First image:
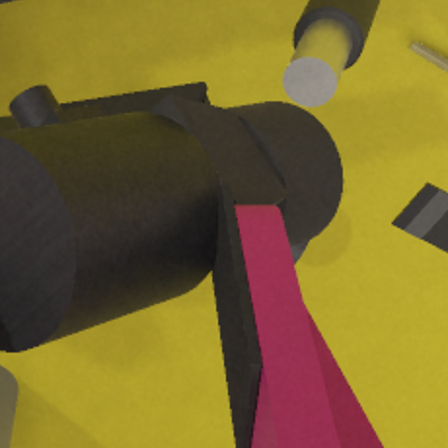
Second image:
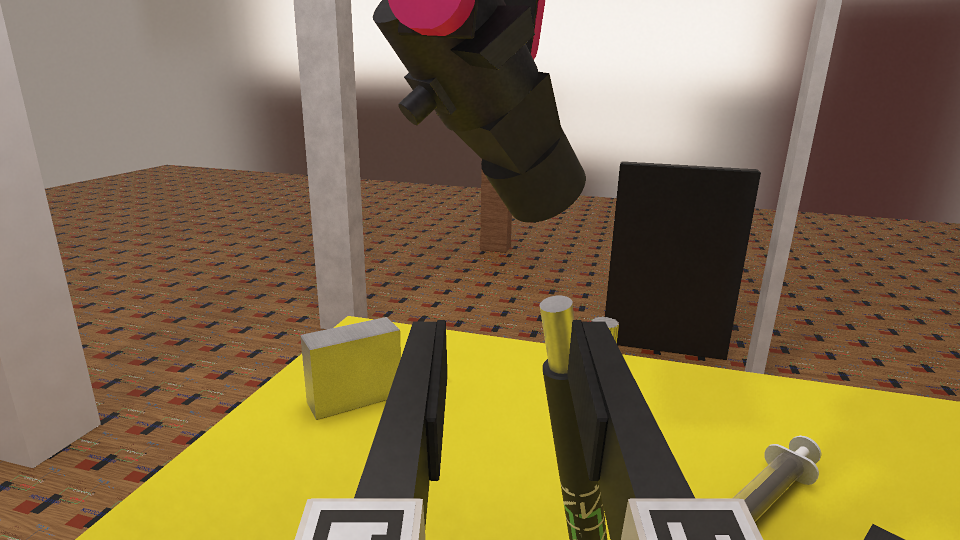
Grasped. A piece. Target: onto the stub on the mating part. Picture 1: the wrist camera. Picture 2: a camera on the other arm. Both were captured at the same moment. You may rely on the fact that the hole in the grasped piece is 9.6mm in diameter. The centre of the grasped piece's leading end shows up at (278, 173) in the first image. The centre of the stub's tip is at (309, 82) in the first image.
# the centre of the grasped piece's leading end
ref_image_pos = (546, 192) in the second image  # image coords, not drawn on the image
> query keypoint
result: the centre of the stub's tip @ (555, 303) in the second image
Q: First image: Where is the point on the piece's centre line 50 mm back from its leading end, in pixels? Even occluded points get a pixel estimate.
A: (33, 234)

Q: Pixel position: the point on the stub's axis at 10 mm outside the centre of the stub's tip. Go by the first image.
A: (299, 105)

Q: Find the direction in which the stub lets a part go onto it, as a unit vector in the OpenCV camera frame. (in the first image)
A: [0.34, -0.39, 0.86]

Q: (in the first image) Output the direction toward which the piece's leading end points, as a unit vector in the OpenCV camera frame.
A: [0.67, -0.09, 0.74]

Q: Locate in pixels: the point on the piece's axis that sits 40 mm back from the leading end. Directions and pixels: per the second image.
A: (466, 55)

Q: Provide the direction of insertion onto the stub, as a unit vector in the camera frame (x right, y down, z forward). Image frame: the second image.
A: [0.18, 0.89, 0.43]

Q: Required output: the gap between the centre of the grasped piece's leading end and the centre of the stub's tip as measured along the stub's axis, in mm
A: 32 mm

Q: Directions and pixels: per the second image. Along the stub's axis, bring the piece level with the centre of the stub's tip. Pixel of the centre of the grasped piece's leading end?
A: (561, 302)

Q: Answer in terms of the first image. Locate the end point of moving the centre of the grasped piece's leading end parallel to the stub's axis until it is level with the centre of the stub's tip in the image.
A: (314, 90)

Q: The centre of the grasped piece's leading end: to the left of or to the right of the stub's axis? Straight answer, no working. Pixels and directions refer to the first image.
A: right

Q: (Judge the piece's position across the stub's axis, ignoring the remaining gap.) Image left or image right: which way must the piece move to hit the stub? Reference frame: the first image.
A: Image left

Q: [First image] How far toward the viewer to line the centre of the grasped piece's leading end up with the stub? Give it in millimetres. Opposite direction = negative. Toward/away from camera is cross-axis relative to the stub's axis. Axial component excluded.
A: 1

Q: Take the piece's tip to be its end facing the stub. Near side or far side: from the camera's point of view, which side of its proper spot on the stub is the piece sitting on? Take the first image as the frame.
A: Far side

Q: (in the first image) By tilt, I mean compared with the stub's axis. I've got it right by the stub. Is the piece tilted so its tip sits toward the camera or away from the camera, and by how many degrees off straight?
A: Tip away from the camera, 7°

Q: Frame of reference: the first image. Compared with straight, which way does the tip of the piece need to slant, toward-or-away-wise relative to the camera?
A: Toward the camera

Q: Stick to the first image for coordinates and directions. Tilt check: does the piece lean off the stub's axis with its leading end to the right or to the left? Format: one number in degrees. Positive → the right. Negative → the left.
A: 26

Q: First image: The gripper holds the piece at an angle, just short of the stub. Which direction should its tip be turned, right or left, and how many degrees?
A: Left, 26 degrees

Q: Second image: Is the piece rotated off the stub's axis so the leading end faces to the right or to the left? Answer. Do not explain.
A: right

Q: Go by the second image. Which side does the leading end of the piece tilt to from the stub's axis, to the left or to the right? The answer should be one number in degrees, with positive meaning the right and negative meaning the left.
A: 18
